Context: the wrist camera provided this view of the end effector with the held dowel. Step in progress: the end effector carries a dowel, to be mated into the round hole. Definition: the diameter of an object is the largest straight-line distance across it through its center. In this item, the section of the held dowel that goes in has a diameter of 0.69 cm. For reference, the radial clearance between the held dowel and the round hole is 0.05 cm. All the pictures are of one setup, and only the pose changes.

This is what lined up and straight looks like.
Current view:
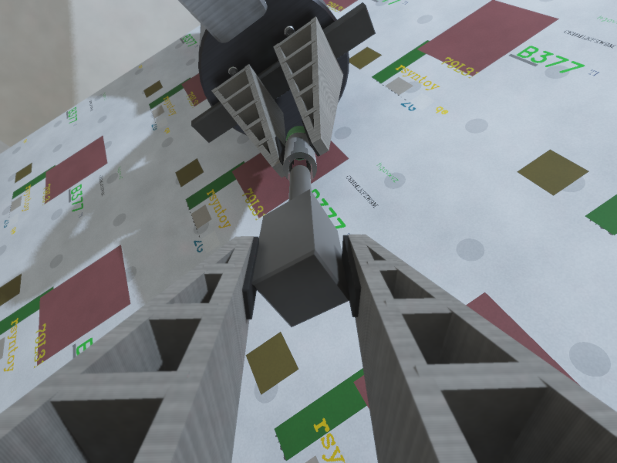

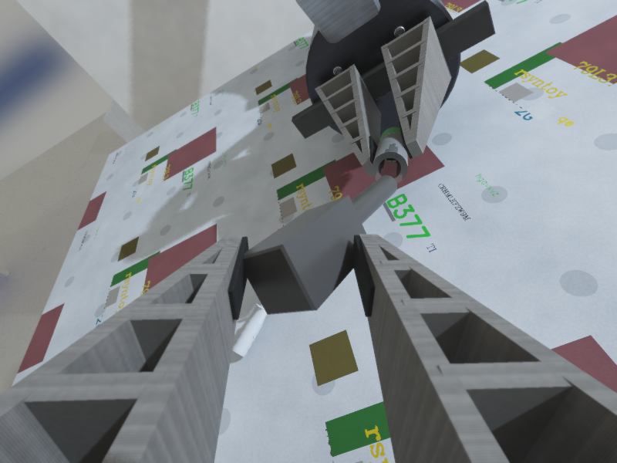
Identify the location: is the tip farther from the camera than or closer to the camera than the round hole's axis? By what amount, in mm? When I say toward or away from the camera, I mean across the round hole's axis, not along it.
Farther, 2 mm
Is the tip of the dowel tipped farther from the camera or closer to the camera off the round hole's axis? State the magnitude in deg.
0°

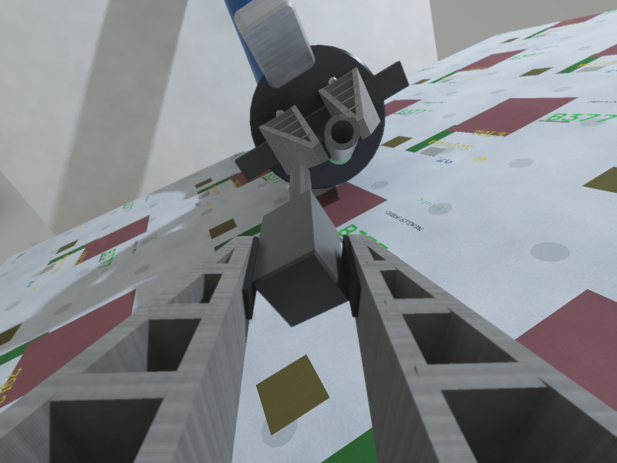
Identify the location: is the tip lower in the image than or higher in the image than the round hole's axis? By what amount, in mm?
Lower, 15 mm
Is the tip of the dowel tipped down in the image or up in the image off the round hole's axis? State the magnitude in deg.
Up, 26°

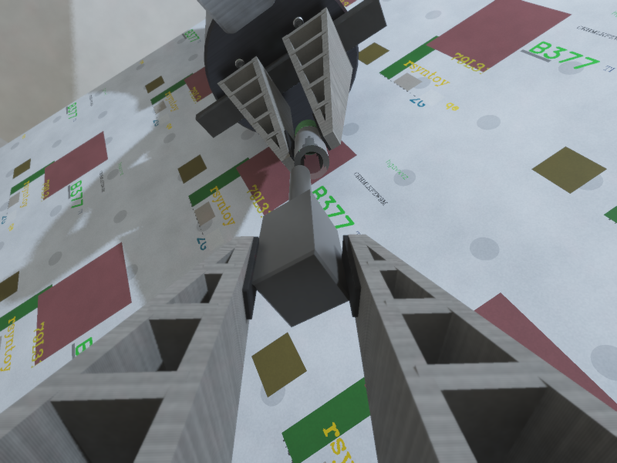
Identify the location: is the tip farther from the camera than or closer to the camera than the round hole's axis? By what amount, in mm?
Farther, 3 mm
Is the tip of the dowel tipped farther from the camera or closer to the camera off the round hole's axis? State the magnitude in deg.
0°

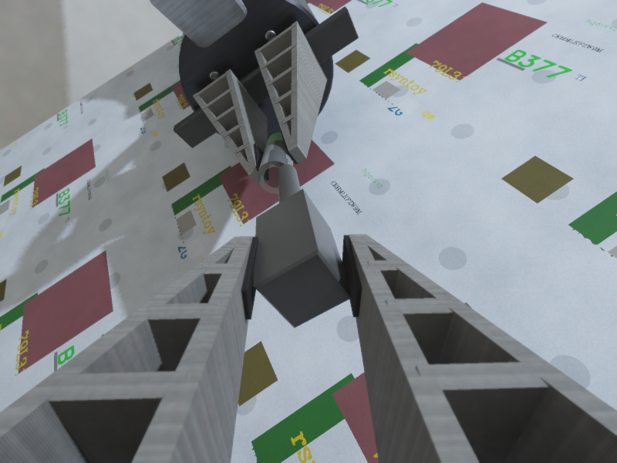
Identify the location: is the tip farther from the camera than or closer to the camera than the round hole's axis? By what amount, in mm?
Closer, 3 mm

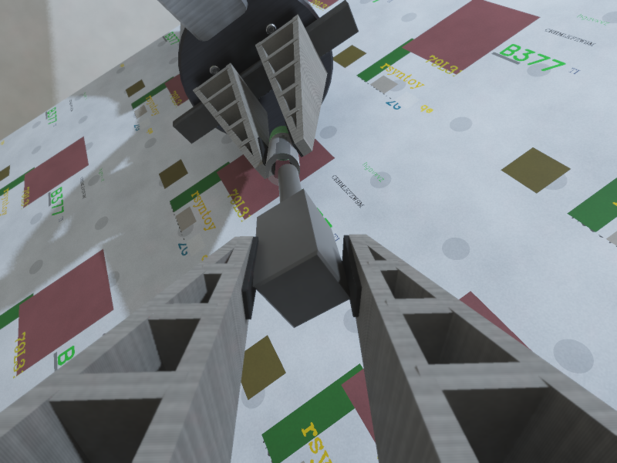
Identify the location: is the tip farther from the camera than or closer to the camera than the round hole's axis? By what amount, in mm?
0 mm
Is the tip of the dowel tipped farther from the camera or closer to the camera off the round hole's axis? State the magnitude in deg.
0°

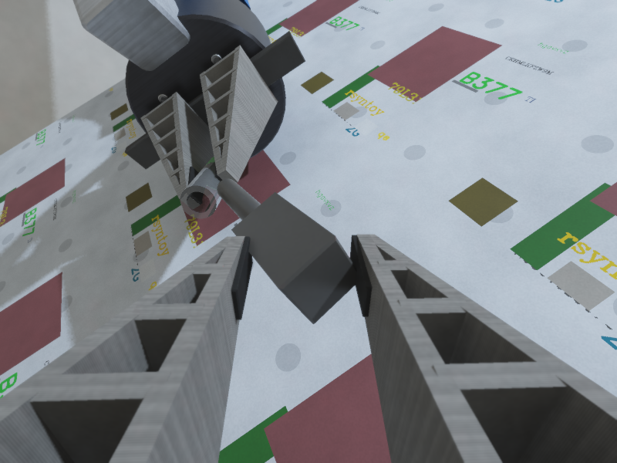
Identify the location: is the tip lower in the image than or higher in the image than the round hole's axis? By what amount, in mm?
Higher, 6 mm
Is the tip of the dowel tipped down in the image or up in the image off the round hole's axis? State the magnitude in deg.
Down, 1°

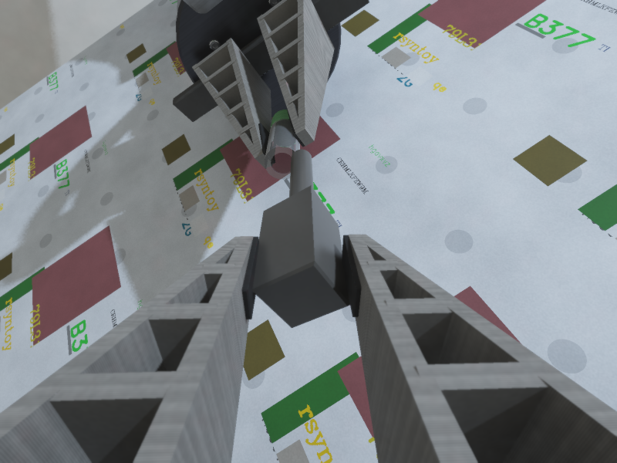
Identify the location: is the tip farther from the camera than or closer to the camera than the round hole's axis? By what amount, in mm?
Closer, 3 mm
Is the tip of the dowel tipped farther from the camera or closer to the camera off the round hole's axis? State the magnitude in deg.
0°
